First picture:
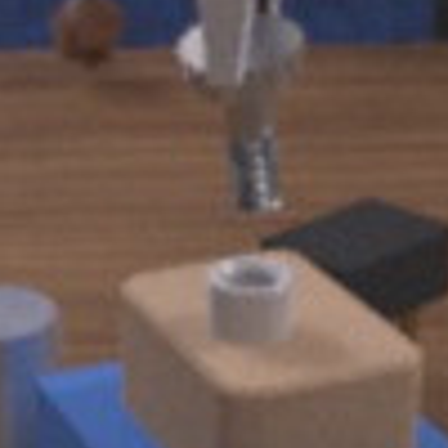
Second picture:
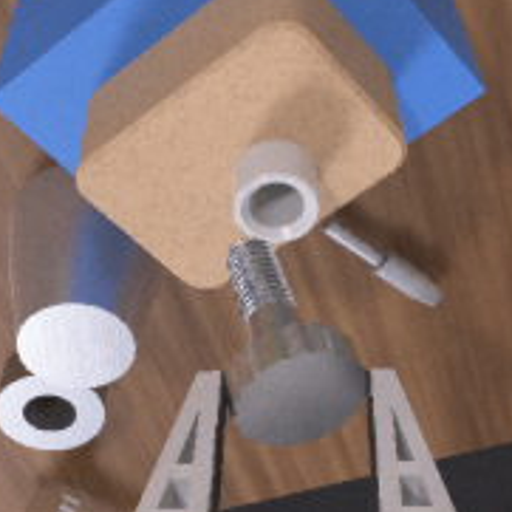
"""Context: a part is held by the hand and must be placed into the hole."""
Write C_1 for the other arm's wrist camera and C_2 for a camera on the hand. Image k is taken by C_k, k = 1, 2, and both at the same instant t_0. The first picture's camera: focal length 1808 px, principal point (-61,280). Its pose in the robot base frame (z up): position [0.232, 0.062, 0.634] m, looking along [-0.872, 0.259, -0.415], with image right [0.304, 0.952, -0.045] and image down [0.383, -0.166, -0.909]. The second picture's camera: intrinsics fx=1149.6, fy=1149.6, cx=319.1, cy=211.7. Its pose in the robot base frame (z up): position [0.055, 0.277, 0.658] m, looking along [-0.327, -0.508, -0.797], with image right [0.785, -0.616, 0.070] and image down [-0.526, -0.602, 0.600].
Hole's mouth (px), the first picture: (250,274)
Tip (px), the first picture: (256,202)
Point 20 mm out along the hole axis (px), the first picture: (253,159)
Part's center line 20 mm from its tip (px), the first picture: (245,96)
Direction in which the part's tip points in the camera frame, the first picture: [0.19, 0.81, 0.56]
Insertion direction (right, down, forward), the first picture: [0.05, 0.91, 0.42]
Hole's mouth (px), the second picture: (276,210)
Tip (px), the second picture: (249,254)
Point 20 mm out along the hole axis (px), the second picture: (282,291)
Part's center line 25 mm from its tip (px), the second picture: (292,375)
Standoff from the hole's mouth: 10.9 mm
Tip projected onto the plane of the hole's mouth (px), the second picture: (247,212)
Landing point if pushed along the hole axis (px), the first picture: (255,262)
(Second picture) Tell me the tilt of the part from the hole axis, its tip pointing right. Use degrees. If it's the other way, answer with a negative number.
-12
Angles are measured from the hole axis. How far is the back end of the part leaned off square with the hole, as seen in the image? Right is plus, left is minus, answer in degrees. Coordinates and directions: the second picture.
12°
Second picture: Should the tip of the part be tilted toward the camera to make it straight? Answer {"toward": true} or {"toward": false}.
{"toward": false}
